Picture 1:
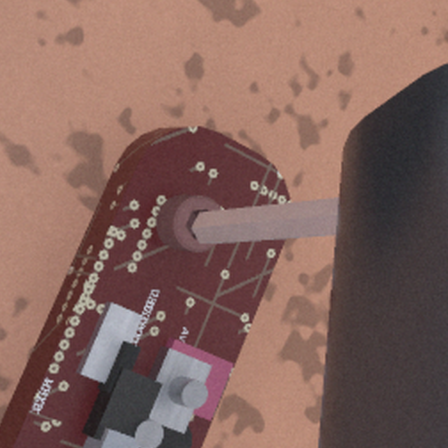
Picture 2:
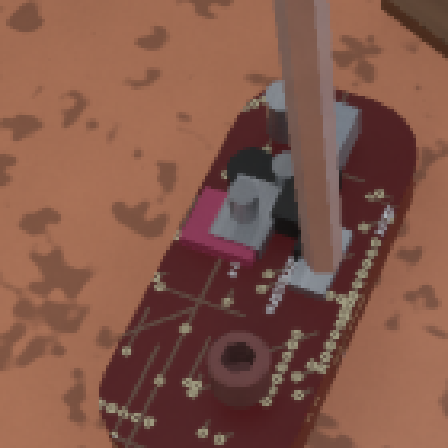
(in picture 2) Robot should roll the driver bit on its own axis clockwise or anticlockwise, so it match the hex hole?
anticlockwise

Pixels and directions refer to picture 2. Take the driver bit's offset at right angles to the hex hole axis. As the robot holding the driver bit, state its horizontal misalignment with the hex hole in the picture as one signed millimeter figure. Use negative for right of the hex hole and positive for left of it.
-10.2 mm

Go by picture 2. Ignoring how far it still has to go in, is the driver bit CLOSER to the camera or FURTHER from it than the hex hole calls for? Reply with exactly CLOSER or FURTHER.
CLOSER

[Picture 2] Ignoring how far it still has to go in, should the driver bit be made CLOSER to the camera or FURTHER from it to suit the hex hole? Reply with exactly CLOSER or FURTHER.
FURTHER

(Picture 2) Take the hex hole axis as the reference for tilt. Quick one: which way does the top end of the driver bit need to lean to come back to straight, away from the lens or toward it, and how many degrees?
Away from the lens, 5°

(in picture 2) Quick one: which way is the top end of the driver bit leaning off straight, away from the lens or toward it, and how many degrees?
Toward the lens, 5°

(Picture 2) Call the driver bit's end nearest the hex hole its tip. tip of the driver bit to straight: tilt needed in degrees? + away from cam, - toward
-5°

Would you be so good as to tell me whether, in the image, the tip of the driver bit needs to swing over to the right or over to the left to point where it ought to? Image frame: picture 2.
It needs to swing 2° over to the left.

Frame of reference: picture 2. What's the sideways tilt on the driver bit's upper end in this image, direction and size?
Left, 2°

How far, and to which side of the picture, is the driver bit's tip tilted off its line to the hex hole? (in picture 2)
2° to the right
